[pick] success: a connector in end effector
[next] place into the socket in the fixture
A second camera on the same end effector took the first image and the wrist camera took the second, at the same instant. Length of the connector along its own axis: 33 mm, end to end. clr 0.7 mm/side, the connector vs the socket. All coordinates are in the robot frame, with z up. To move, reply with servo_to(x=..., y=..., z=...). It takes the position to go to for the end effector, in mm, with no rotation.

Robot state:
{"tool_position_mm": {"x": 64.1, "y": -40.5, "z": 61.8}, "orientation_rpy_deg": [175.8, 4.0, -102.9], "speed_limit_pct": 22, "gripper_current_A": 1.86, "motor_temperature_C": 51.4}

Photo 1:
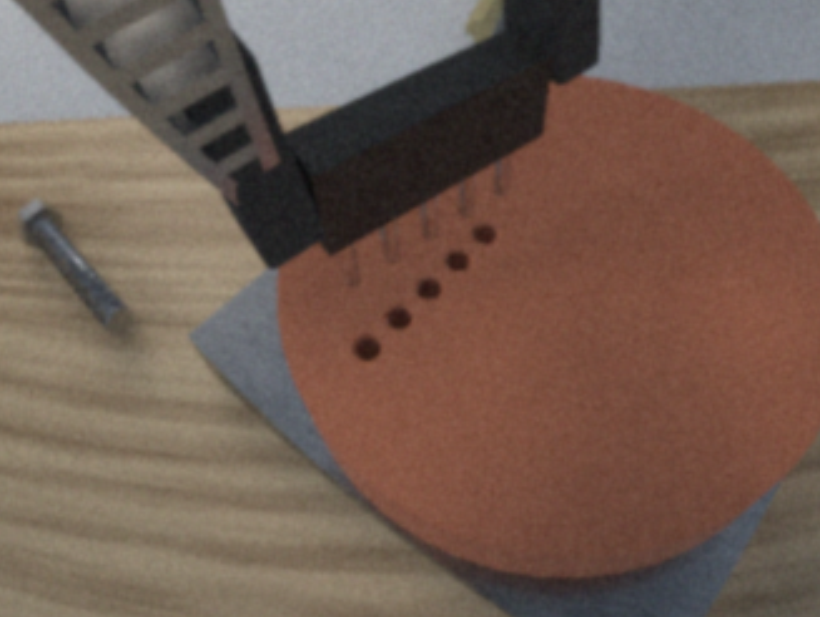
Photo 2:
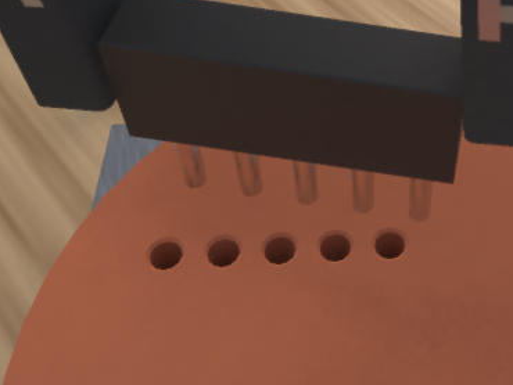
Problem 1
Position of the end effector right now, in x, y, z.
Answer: {"x": 64.1, "y": -40.5, "z": 61.8}

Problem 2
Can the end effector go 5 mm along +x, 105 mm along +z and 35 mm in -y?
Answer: servo_to(x=69.1, y=-75.5, z=166.8)
